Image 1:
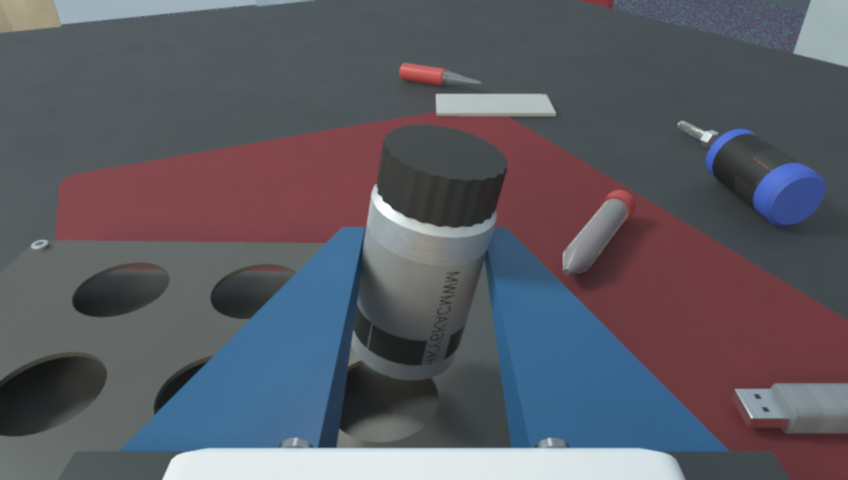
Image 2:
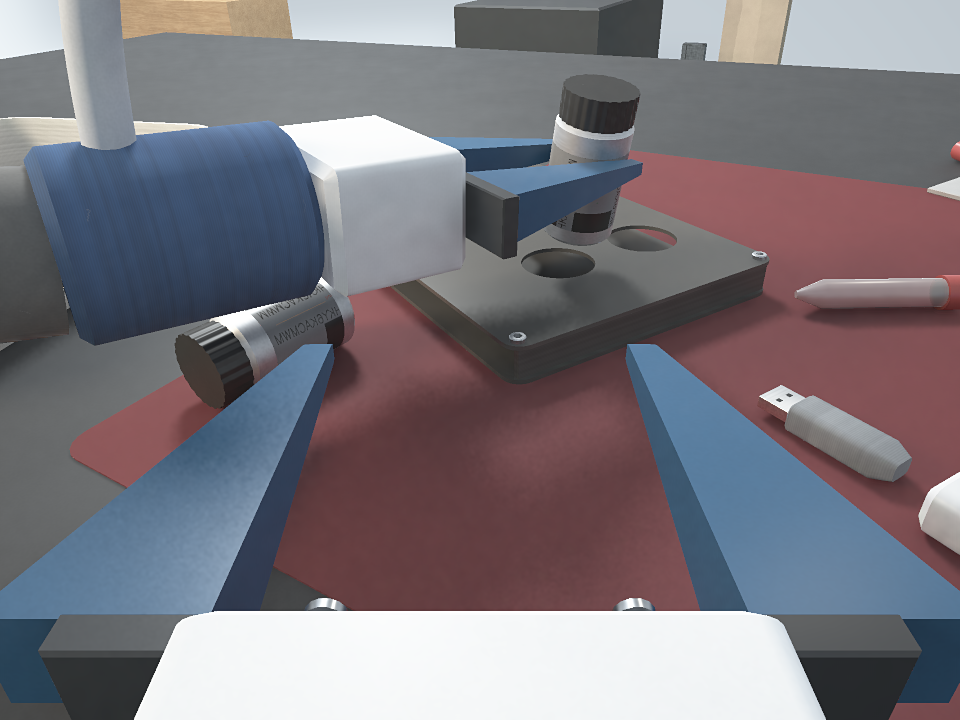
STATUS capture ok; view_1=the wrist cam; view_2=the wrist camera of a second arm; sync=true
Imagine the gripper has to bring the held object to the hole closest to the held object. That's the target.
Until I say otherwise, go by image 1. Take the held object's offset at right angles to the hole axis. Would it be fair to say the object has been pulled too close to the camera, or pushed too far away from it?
pushed

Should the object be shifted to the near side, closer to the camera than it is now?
Yes

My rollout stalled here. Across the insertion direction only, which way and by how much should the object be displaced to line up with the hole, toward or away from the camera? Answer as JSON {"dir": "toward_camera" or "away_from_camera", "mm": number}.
{"dir": "toward_camera", "mm": 3.3}

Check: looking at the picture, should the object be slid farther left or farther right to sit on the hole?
Farther left

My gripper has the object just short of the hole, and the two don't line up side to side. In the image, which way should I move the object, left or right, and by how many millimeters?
Left, 6.5 mm

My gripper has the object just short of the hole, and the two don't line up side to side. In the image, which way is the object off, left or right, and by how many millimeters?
Right, 6.5 mm

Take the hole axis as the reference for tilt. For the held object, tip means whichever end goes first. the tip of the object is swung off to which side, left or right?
left
